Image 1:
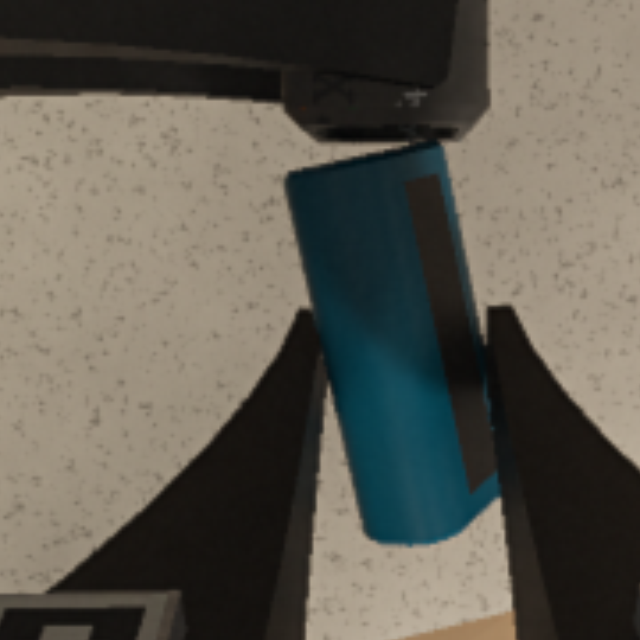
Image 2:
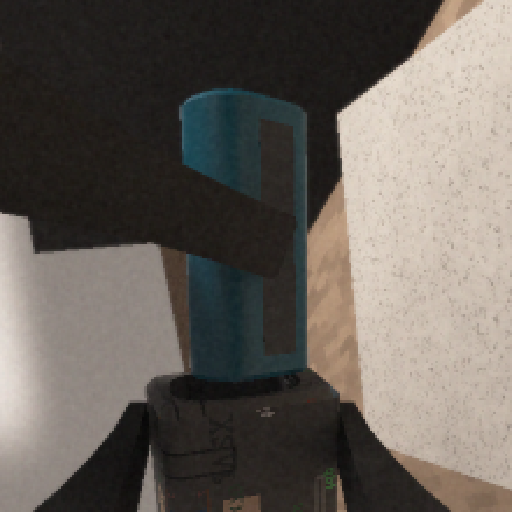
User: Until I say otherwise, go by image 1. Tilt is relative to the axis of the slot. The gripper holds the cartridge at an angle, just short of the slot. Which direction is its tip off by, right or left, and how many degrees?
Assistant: Left, 11 degrees
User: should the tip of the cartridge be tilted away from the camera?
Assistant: yes
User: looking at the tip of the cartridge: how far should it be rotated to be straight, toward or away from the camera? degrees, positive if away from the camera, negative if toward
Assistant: +4°
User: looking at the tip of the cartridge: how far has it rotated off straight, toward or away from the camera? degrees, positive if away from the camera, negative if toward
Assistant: -4°
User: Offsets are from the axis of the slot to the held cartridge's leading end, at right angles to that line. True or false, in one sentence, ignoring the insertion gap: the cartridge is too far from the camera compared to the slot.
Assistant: True, it is too far from the camera.
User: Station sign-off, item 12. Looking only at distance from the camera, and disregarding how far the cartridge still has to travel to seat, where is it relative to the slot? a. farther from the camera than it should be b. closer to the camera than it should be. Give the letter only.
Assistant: a
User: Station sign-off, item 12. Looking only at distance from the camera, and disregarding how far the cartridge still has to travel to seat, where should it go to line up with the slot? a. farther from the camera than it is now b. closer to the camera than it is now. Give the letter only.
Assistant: b
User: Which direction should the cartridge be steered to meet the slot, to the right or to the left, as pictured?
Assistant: It should be steered to the right.
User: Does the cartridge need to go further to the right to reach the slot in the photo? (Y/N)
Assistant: Y
